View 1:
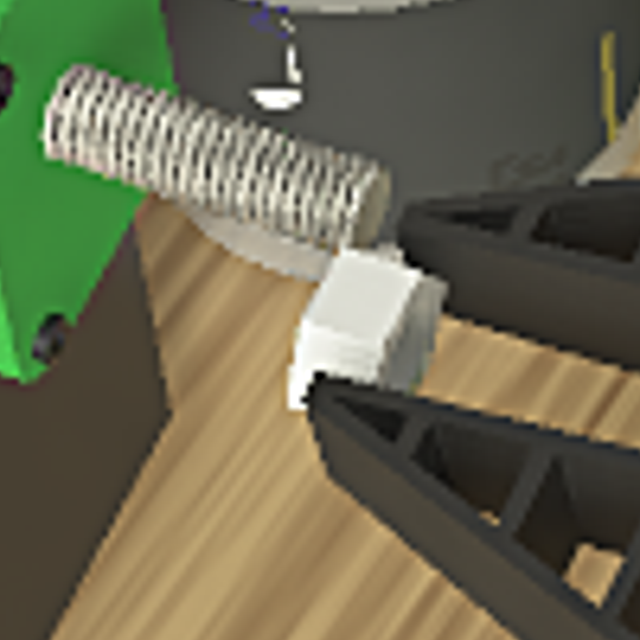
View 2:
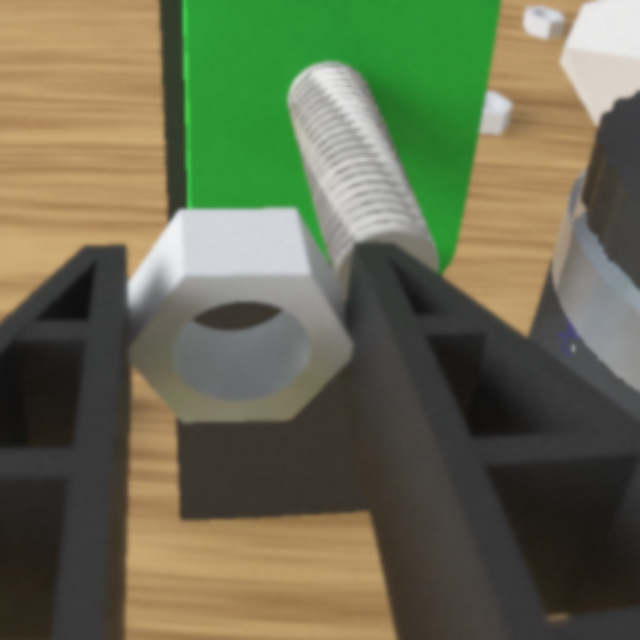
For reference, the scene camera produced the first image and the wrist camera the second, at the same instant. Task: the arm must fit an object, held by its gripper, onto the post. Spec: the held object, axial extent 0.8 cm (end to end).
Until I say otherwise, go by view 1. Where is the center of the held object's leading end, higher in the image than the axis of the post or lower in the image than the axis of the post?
Lower
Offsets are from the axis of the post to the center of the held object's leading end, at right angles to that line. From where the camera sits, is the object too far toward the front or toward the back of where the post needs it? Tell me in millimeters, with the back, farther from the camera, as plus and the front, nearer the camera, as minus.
-7.3 mm
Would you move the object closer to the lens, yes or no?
No
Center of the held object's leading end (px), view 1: (325, 328)
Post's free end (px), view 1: (370, 214)
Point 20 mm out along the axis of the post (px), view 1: (558, 279)
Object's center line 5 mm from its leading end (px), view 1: (373, 345)
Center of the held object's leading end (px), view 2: (234, 284)
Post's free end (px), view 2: (387, 272)
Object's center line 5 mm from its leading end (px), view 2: (238, 323)
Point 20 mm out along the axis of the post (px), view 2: (440, 445)
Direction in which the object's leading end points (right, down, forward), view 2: [-0.02, -0.65, 0.76]
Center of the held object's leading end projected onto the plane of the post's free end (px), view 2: (232, 271)
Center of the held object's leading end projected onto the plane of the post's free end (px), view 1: (310, 323)
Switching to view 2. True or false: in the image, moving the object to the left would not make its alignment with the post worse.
False
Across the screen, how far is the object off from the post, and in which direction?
13.3 mm to the left
